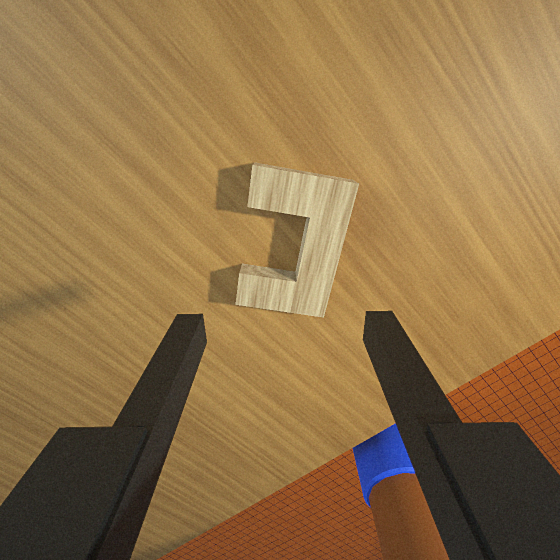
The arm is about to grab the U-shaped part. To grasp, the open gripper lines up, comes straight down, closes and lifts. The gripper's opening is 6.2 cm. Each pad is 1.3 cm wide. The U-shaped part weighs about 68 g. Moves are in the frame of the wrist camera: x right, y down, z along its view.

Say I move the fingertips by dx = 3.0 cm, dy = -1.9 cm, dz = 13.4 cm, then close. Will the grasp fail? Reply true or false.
true

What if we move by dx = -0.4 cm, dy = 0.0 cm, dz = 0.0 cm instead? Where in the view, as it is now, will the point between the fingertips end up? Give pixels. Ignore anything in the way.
(275, 325)

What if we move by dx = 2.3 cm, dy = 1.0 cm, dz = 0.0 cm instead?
(343, 351)

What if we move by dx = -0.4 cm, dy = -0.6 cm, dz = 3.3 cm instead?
(275, 304)

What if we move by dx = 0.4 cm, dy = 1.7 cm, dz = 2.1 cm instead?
(291, 355)
